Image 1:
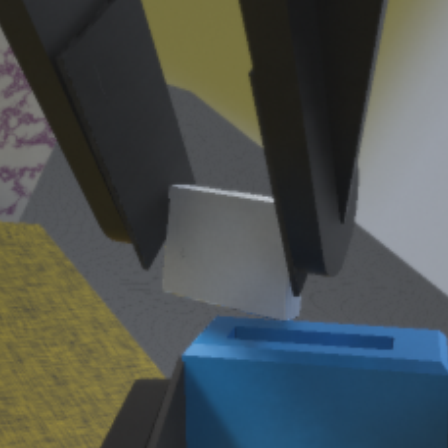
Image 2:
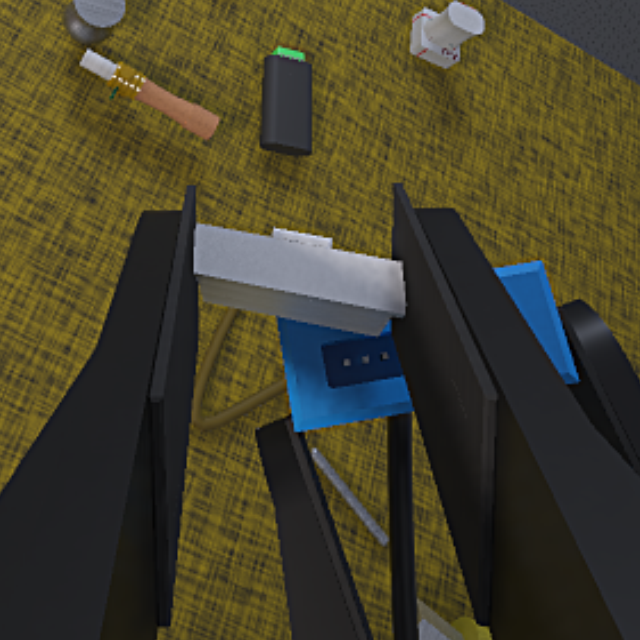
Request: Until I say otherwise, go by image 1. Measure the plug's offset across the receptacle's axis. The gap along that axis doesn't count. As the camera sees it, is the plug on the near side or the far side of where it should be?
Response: the far side
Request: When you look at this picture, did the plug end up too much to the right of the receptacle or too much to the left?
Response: left
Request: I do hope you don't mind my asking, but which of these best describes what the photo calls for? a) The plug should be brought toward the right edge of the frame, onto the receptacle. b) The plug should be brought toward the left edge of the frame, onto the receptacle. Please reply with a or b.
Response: a
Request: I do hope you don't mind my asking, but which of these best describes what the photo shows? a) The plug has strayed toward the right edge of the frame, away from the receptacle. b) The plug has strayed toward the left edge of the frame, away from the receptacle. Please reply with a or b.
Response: b
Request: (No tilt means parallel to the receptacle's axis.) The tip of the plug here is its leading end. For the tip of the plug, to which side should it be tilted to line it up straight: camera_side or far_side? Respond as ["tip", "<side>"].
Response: ["tip", "far_side"]
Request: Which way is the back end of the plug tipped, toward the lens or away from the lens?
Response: Away from the lens
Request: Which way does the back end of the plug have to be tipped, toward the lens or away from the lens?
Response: Toward the lens
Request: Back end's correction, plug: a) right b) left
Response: b
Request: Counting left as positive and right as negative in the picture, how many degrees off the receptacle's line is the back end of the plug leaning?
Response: -6°
